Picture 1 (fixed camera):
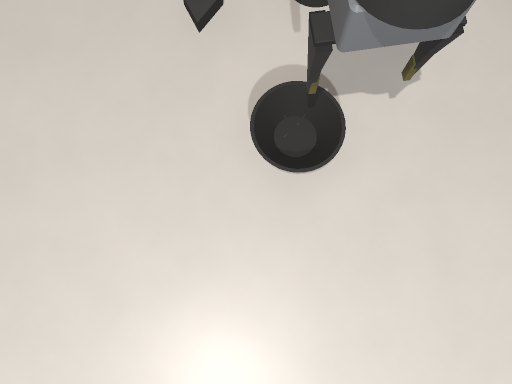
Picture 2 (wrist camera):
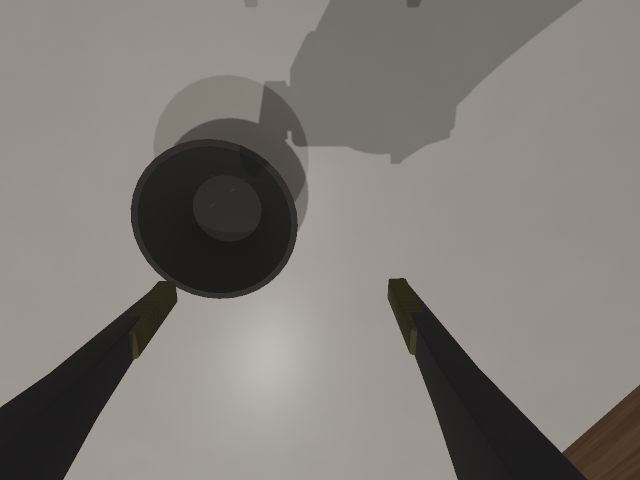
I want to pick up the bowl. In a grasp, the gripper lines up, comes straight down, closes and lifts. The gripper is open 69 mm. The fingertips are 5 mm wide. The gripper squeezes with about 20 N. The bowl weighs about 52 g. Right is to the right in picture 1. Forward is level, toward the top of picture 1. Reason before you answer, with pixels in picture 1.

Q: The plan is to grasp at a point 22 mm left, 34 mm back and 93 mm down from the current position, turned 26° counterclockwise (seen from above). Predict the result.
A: Open fingertips: [287, 176] and [348, 135]
Their height above the table: 29 mm
Way in: clear.
The fingers overlap it by 8 mm from their tips.
They meet a corner or a slope.
That's too steep for friction to hold.
Answer: It slips out as the fingers close.
